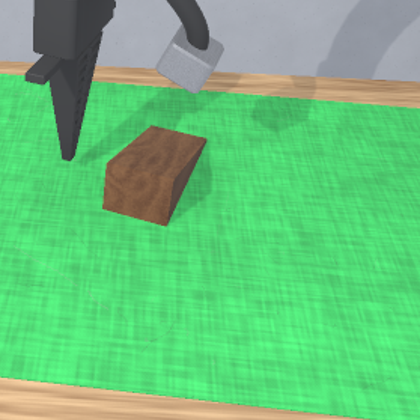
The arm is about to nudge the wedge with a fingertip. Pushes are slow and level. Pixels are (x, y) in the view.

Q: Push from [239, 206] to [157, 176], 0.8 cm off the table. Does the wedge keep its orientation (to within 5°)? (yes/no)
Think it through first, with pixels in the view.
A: In the view, it goes mostly left.
The center of mass is at [153, 170]. Projected to the push's height, it's at [152, 175].
The push's line passes through the center of mass.
Pushing left, through the center of mass, slides it with almost no turn.
Answer: yes
